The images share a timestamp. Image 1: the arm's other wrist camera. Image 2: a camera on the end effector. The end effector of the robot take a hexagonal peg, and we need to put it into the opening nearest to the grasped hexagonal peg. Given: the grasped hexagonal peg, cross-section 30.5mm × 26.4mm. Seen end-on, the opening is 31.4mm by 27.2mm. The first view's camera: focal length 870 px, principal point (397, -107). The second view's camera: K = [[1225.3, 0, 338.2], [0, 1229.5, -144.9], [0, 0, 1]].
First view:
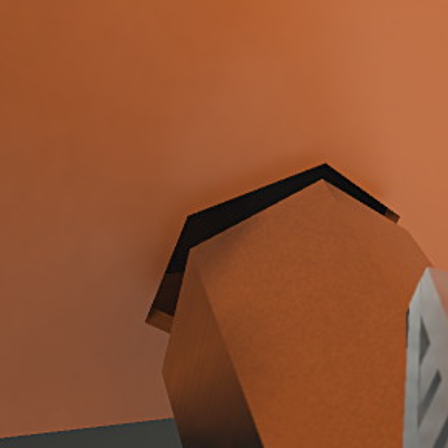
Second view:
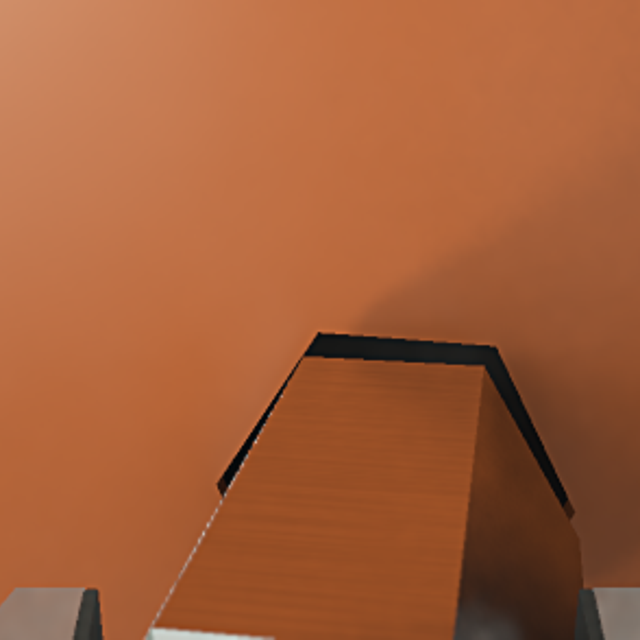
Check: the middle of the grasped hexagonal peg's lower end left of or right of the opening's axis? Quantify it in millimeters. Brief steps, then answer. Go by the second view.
Leading end at (394, 518), opening at (395, 498)
Gap along the axis ≈ 3.6 mm
Pushed straight in, it lands at (392, 498)
Its miss has a component of 3.1 px left
Scale that way ≈ 11.48 px/mm
Offset = 3.1 / 11.48 = 0.3 mm
Final answer: Left, 0.3 mm
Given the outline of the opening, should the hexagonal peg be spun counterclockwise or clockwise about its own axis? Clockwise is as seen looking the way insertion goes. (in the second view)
Clockwise
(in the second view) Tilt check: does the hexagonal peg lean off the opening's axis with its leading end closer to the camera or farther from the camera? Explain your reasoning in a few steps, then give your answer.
Leading end at (394, 518)
10 mm back along its center line: (379, 579)
If it were straight, that would be at (400, 582)
The difference has a component of 3.9 px closer to the camera
At about 13.63 px/mm, that's 3.9 / 13.63 = 0.3 mm
Its tail end leans asin(0.3 / 10) = 2° that way, so its leading end points farther from the camera
Final answer: Farther
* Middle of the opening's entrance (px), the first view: (278, 267)
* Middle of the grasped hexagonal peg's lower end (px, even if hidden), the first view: (287, 290)
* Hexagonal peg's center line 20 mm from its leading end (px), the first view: (358, 435)
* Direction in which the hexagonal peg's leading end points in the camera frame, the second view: [0.16, 0.07, 0.99]
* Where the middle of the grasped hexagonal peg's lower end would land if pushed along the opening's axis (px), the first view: (278, 265)
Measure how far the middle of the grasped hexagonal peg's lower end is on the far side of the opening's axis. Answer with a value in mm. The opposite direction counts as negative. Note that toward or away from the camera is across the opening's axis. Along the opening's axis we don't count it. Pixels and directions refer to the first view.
-0.2
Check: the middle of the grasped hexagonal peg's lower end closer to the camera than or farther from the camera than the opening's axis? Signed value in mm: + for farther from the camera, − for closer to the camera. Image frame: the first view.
-0.2
